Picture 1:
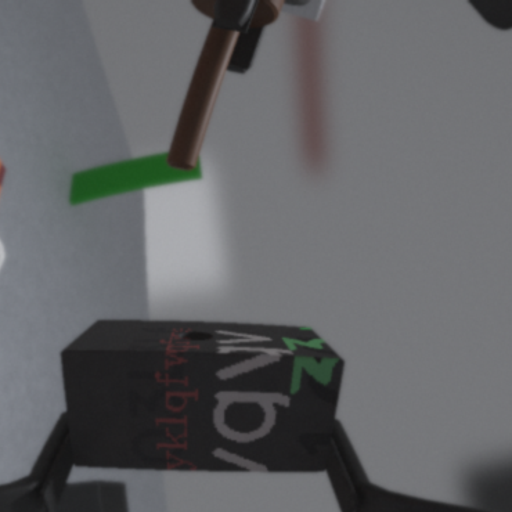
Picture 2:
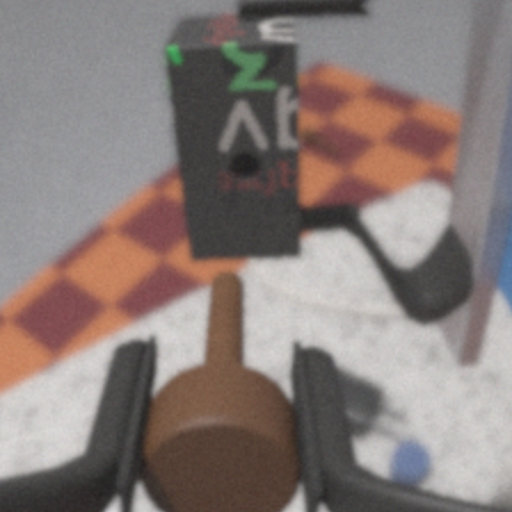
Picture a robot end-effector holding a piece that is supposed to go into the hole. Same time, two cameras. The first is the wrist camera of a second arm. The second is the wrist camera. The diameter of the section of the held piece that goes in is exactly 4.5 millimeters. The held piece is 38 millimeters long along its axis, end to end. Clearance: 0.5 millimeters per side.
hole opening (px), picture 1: (196, 335)
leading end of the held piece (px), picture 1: (179, 168)
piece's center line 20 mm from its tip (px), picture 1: (216, 52)
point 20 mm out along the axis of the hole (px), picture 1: (202, 204)
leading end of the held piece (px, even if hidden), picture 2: (227, 283)
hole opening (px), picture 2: (245, 167)
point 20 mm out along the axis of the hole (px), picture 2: (239, 236)
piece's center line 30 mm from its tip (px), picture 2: (221, 427)
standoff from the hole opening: 25.6 mm
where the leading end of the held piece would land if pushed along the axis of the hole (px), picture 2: (236, 187)
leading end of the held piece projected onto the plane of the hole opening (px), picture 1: (172, 332)
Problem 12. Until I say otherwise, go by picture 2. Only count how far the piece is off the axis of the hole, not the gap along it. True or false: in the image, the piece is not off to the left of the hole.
False
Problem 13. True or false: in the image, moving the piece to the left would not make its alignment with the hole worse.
False
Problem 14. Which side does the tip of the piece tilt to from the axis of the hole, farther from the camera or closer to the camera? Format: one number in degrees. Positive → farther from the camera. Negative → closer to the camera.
11.8
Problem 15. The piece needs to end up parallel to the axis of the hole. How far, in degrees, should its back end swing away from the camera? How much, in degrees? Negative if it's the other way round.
11.8
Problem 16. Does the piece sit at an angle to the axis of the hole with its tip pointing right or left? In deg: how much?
left, 1.3 degrees
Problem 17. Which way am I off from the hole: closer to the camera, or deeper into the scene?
Deeper into the scene.
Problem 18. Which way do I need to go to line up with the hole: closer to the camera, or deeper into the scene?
Closer to the camera.
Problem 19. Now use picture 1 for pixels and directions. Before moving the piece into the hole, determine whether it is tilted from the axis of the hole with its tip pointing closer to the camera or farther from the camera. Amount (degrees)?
farther, 3.6 degrees
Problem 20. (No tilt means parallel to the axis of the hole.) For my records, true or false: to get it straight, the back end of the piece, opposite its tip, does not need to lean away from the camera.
False
